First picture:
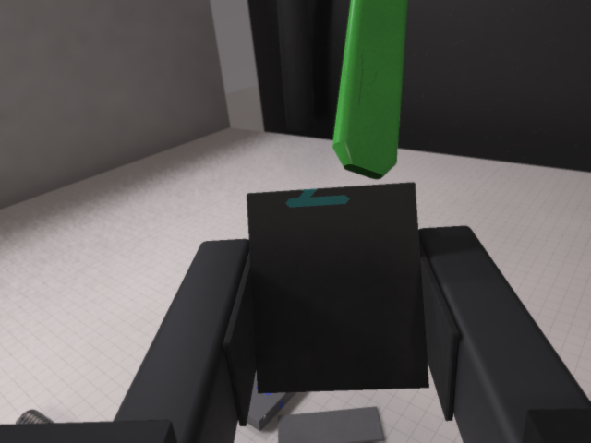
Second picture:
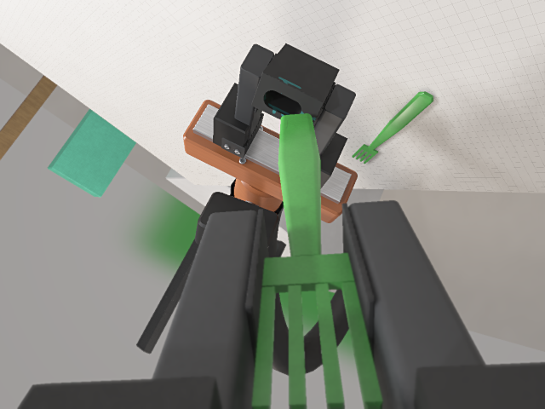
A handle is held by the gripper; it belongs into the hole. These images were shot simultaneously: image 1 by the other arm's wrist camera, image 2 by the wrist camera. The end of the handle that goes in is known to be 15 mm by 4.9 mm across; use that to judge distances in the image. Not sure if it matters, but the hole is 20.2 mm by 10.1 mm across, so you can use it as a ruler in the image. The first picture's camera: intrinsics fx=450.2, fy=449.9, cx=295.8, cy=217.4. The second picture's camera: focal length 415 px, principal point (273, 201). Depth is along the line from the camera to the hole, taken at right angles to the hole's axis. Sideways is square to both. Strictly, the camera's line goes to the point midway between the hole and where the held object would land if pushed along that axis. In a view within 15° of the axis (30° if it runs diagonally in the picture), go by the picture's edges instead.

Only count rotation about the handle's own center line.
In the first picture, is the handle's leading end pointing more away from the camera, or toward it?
Toward
